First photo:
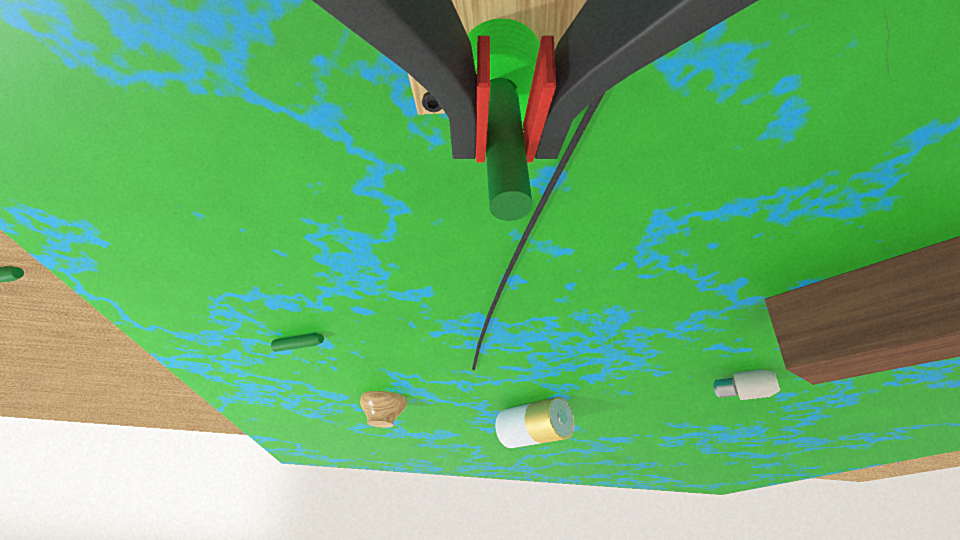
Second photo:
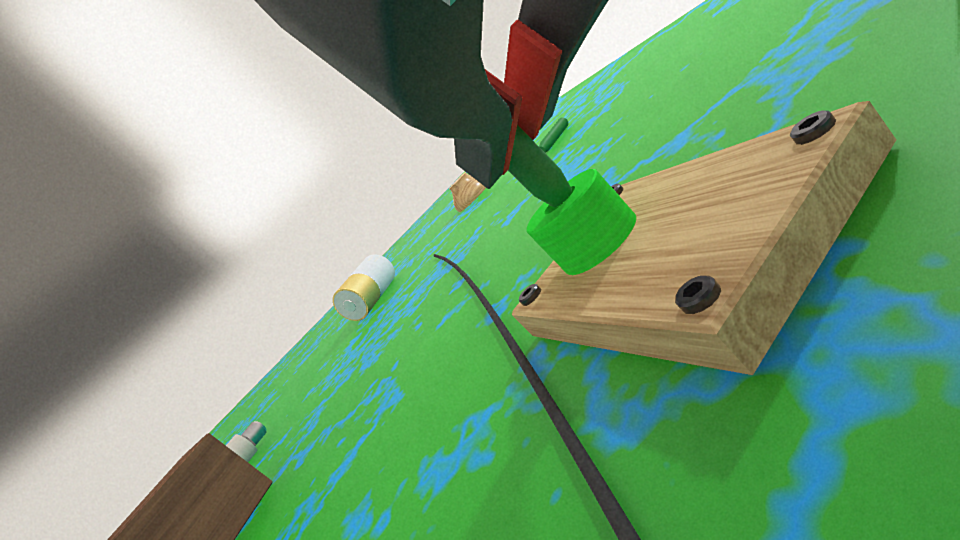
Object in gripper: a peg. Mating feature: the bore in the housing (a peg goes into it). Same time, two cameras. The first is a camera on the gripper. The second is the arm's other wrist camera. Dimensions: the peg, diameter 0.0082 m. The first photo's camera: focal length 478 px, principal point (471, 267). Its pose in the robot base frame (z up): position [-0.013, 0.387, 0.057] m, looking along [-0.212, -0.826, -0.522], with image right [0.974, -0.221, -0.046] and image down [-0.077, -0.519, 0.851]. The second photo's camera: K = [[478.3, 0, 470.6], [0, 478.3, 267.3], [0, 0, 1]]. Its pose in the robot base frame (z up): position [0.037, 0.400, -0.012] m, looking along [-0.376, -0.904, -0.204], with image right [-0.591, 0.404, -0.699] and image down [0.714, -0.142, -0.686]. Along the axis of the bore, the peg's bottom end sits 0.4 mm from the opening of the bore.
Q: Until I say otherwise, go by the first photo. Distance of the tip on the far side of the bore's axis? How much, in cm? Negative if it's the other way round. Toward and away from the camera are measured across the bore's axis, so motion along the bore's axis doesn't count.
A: -0.18

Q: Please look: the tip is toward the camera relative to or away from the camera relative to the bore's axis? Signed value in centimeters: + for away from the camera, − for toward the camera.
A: -0.18

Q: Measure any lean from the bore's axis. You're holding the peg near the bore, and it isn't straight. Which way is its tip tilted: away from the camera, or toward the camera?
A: away

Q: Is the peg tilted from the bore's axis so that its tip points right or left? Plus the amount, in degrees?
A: 4 degrees left

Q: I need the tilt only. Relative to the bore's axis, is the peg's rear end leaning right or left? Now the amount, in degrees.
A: 4 degrees right
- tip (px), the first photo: (499, 88)
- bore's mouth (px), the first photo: (499, 93)
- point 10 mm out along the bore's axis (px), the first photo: (499, 123)
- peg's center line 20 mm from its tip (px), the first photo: (505, 145)
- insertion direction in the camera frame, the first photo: [0.05, -0.85, 0.52]
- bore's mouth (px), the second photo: (559, 200)
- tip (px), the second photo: (562, 197)
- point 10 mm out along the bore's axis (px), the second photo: (529, 168)
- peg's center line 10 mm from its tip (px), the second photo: (531, 166)
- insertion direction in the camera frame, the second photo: [0.70, 0.69, 0.20]
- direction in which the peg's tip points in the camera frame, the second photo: [0.72, 0.63, 0.28]
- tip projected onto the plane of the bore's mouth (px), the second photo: (563, 198)
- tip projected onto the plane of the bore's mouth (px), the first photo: (499, 87)

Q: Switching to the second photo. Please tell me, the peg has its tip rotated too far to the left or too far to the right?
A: Too far to the right.

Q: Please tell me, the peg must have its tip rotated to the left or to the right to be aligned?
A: To the left.

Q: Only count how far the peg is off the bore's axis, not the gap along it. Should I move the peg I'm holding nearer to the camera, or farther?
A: I should move it farther.
